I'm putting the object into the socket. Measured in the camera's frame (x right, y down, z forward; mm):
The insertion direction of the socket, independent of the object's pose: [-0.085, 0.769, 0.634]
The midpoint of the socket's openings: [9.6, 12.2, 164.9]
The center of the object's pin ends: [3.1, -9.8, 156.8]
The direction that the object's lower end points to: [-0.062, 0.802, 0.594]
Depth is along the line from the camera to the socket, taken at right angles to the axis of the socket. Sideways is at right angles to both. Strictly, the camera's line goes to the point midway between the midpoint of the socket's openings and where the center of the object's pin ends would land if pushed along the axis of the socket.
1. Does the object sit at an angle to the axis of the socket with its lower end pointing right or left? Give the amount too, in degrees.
1.7 degrees right

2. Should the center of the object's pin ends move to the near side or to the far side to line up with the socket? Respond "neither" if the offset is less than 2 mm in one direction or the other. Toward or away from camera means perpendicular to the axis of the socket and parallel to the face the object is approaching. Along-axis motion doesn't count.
near side

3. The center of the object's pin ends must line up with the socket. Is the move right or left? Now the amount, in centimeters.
0.92 cm right

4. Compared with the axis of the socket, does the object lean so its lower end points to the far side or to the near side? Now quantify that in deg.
2.8 degrees to the near side
